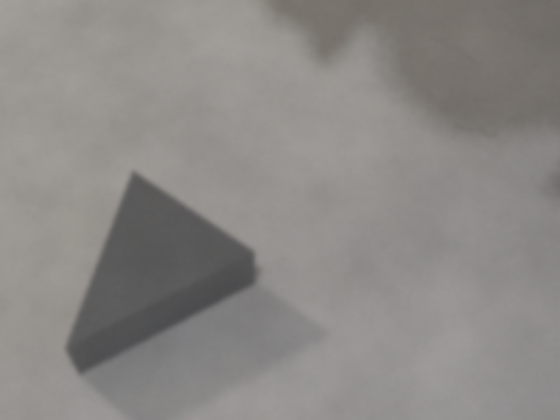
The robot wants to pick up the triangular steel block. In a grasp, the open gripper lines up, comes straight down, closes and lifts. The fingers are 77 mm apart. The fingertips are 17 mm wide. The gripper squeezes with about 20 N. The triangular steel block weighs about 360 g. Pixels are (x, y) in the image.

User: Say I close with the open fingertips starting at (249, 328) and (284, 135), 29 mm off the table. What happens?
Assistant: The fingers miss it, and close on air.
